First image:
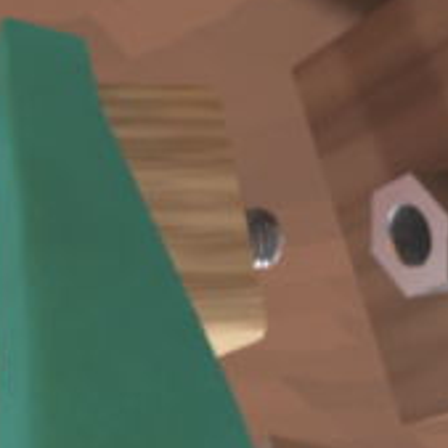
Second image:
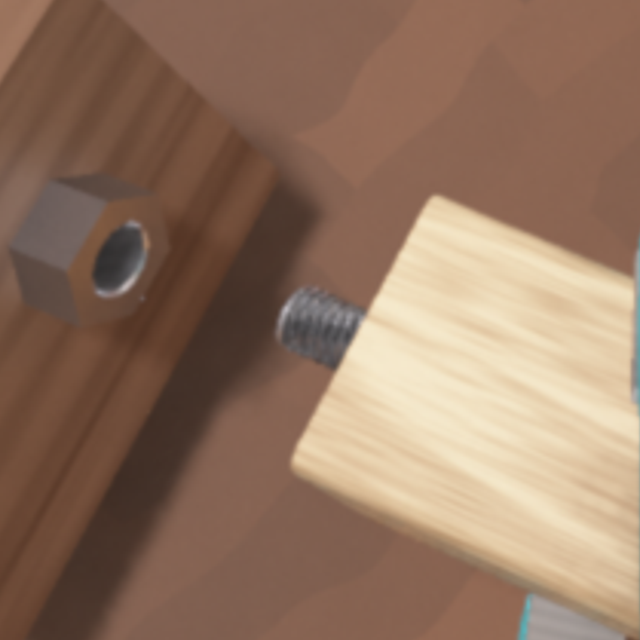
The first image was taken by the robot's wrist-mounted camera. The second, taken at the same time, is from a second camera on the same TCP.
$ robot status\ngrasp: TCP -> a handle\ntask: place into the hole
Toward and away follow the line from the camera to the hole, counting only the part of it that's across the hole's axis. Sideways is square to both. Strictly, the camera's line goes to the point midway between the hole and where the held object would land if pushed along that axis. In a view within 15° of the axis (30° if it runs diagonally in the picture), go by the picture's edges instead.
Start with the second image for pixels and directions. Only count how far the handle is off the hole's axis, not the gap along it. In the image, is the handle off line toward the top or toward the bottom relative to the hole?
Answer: Toward the top
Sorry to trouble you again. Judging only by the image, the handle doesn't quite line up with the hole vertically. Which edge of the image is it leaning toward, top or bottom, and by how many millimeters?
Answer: Top, 1.5 mm
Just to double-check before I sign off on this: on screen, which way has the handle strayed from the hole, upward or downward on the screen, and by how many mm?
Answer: Upward, 1.5 mm
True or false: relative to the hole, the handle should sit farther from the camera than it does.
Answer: False
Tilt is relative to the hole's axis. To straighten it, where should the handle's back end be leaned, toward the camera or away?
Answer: It should be leaned toward the camera.
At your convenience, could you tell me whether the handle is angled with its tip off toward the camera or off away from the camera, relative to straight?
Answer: Toward
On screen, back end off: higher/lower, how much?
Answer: Lower, 2°
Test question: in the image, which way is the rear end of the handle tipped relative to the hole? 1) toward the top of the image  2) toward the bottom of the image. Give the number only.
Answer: 2
